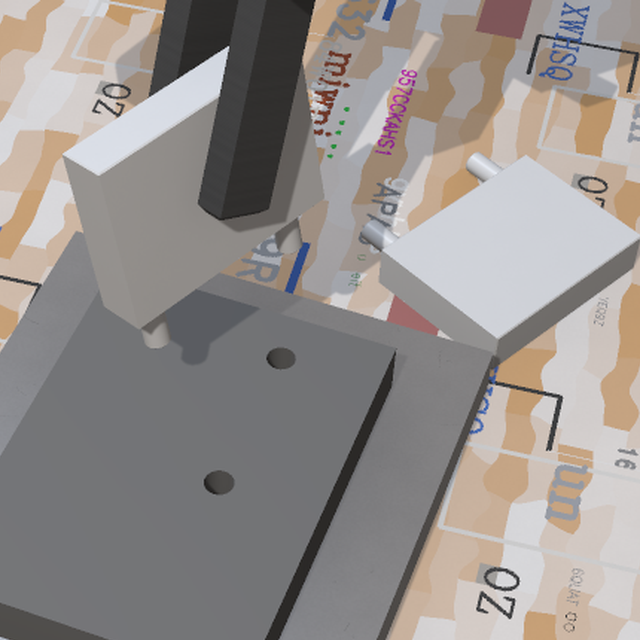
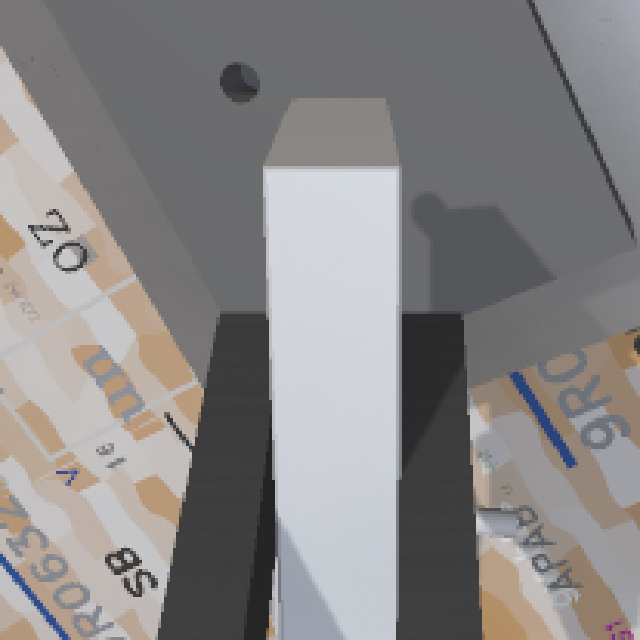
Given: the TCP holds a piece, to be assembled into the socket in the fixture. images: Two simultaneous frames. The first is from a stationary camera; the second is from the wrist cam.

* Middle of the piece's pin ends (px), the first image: (225, 293)
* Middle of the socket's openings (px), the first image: (250, 418)
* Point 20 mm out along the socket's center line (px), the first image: (252, 369)
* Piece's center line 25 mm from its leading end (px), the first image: (208, 217)
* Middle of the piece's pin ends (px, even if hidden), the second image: (342, 273)
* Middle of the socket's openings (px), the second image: (294, 186)
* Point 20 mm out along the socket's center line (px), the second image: (266, 217)
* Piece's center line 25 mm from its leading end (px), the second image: (341, 328)
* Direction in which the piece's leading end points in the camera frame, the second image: [-0.05, -0.28, 0.96]
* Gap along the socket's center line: 31.8 mm
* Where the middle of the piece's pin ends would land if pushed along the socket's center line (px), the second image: (376, 215)
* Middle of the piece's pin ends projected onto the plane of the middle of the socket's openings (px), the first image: (223, 374)
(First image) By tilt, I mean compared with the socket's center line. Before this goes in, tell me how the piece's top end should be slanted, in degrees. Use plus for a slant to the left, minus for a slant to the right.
-10°
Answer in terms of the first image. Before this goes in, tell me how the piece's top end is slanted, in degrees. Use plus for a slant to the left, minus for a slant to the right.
+10°
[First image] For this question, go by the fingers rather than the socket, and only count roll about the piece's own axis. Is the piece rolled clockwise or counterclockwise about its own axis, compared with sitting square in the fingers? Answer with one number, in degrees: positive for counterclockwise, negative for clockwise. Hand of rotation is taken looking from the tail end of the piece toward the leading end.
0
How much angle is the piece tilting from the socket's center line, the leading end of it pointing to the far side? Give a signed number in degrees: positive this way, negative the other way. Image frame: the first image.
-6
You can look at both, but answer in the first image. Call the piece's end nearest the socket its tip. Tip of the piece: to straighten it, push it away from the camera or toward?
Away
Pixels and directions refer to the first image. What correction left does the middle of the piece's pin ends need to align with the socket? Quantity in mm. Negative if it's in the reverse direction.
-7.5
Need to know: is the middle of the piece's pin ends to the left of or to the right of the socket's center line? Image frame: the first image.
Left
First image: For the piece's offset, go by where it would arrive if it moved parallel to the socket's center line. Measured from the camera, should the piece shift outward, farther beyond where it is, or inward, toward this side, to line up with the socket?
Inward
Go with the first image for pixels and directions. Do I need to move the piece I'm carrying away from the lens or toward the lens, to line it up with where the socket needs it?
I need to move it toward the lens.
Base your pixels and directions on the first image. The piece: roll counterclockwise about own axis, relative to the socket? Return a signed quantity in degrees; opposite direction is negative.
-26
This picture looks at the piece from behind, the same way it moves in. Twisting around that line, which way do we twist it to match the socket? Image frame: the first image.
Counterclockwise.
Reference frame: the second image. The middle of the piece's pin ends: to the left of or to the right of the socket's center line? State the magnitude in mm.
Right, 16.4 mm
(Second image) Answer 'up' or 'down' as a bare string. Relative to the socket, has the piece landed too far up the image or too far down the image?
down
